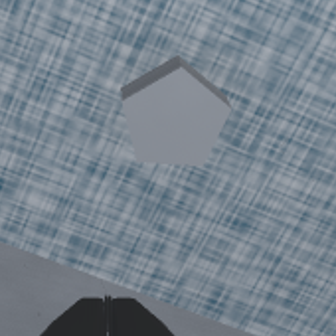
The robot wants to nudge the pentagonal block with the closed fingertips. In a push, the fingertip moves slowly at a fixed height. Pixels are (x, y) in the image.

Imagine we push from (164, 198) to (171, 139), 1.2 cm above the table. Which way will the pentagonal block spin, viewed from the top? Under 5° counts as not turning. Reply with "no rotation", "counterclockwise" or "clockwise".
no rotation
